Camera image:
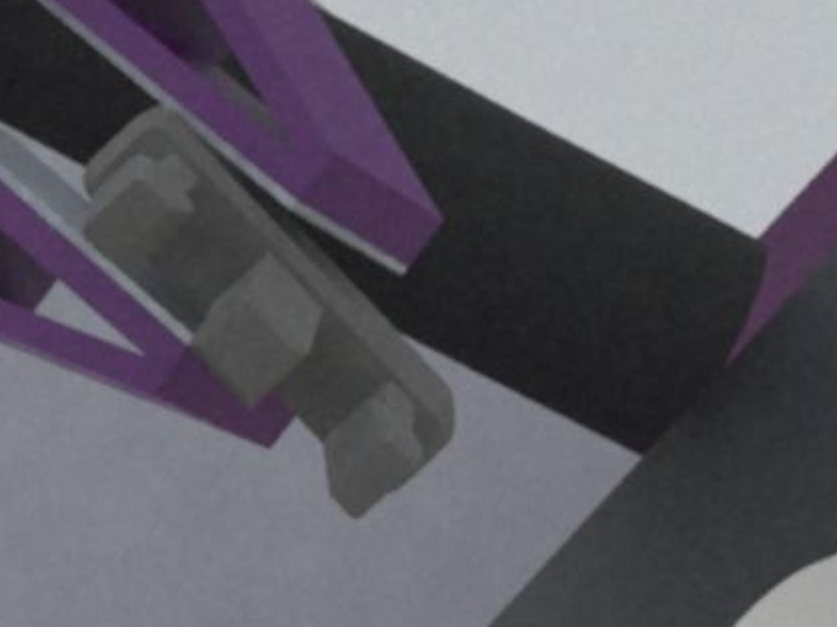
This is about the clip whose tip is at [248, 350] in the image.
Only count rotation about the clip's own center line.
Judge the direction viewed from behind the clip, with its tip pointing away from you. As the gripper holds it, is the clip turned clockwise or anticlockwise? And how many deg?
10° anticlockwise
